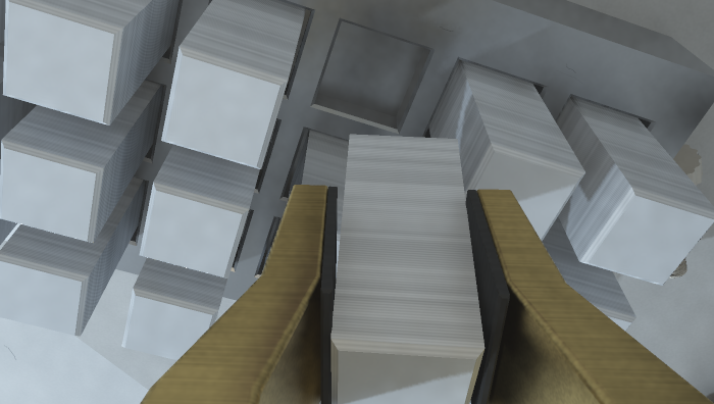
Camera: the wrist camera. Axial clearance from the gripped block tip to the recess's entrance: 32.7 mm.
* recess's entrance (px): (370, 78)
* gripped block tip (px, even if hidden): (399, 174)
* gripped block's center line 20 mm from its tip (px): (400, 261)
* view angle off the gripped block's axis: 40°
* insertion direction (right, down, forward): [0.04, -0.53, 0.85]
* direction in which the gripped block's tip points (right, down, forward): [0.08, -0.65, 0.76]
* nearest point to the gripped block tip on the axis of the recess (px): (373, 154)
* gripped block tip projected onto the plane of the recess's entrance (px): (391, 95)
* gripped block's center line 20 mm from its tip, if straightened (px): (406, 246)
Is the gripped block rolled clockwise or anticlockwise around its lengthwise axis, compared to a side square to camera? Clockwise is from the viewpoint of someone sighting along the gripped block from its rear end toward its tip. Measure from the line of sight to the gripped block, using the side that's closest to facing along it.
clockwise
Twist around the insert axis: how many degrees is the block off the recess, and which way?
17°, counterclockwise
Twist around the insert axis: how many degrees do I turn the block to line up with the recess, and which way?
17°, clockwise
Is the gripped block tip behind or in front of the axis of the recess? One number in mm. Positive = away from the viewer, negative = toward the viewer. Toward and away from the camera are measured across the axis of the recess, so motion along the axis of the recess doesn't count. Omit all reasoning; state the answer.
4.2
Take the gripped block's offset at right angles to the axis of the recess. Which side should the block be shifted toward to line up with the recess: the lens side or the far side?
the lens side
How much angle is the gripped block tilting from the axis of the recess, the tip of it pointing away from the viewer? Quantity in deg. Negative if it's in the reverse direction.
-8
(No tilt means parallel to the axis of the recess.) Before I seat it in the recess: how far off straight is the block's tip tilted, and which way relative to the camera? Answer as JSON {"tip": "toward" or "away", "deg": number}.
{"tip": "toward", "deg": 8}
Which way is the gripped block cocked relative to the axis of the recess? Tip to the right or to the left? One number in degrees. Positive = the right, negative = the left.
3
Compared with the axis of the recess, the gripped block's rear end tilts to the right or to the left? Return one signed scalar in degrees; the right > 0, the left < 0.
-3
